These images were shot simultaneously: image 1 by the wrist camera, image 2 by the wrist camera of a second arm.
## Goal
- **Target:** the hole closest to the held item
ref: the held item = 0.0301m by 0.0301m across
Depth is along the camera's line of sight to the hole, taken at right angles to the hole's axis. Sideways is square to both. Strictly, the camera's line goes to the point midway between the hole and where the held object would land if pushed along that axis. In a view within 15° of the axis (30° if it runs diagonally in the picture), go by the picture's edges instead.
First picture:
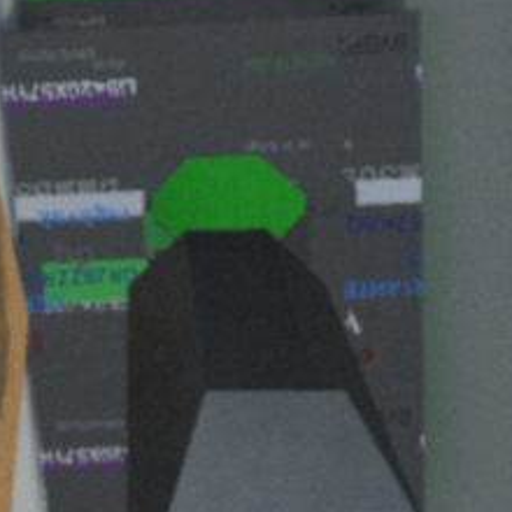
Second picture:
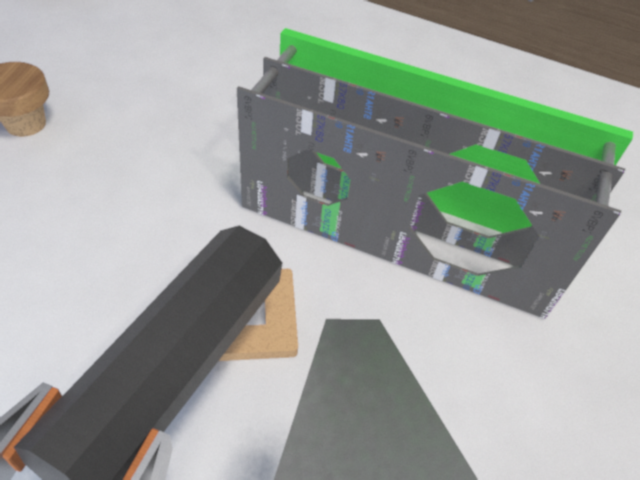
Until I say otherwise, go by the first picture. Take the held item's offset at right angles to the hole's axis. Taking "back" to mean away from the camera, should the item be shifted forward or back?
back
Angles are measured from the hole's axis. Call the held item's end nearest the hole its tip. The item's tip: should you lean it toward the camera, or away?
toward
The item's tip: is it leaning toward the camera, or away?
away
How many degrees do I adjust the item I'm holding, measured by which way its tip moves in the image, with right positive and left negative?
4°
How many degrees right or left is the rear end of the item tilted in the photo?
4° right.
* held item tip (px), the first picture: (226, 323)
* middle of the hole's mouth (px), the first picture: (227, 236)
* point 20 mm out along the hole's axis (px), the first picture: (227, 277)
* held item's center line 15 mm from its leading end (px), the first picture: (233, 358)
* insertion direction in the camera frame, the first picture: [0.02, -0.32, 0.95]
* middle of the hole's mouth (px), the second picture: (317, 178)
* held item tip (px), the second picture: (250, 255)
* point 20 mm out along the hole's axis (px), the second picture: (300, 206)
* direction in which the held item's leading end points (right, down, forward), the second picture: [0.46, -0.61, 0.64]
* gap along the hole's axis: 55.0 mm
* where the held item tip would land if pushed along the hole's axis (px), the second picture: (303, 173)
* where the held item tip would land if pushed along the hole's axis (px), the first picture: (226, 199)
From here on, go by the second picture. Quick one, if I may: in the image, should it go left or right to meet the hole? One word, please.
right
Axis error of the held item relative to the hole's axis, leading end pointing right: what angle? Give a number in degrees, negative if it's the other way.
+6
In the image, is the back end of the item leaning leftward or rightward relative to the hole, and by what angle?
Leftward, 6°
